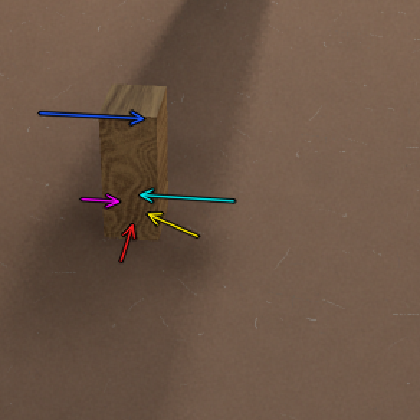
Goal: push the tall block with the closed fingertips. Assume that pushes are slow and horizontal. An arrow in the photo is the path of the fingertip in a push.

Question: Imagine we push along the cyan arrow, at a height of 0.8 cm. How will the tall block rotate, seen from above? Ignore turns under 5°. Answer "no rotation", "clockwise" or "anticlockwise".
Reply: anticlockwise
